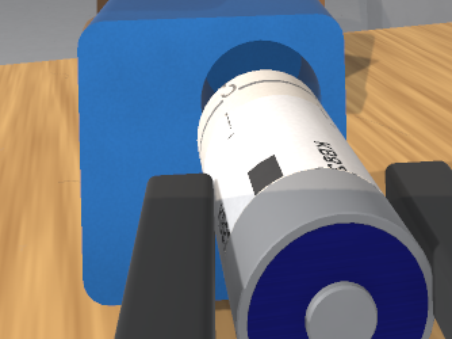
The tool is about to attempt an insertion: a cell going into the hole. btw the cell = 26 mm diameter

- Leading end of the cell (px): x=261, y=133
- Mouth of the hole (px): x=261, y=100
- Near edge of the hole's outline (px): x=249, y=41
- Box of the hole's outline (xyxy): [201, 40, 320, 161]
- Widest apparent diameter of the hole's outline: 122 px
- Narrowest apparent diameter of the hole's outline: 119 px
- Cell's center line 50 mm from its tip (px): x=339, y=315
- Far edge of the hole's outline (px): x=273, y=160
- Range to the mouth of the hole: 16.1 cm
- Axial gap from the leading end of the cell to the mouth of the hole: 22 mm
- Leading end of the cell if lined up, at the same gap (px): x=269, y=139
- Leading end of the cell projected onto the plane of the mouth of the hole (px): x=254, y=95

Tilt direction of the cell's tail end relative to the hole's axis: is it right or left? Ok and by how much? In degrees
Right, 6°

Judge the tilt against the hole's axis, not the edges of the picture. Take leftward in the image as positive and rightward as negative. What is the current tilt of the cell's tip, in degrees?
6°

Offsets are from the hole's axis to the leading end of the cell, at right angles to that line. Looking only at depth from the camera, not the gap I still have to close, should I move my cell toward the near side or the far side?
Toward the far side.

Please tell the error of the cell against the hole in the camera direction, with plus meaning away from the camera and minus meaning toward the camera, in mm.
-2 mm

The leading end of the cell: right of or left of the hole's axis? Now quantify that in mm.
Left, 1 mm

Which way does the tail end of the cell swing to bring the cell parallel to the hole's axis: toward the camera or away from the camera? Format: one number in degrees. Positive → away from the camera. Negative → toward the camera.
-5

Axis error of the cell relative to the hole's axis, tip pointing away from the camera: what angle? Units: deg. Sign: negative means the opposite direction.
-5
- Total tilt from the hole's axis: 8°
